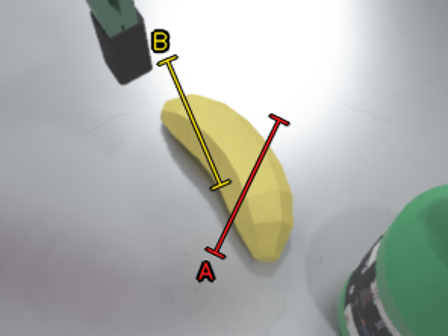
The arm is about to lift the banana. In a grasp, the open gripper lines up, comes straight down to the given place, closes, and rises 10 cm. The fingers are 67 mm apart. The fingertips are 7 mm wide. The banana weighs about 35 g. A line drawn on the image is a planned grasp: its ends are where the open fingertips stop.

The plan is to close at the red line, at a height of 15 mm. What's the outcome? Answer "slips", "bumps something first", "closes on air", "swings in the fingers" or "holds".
slips
